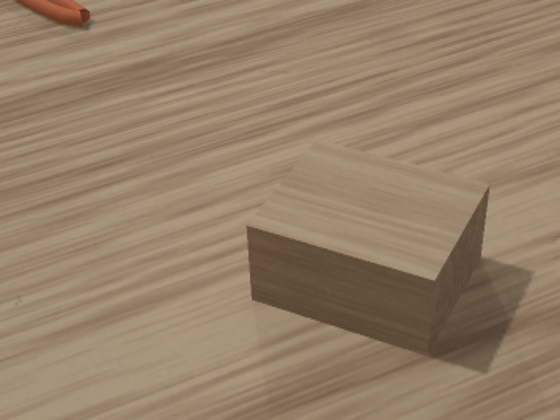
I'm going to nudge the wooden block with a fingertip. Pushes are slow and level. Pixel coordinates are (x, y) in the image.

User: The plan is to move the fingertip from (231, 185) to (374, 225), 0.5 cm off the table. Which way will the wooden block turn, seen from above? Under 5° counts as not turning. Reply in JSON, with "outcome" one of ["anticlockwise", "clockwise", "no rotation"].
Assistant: {"outcome": "clockwise"}
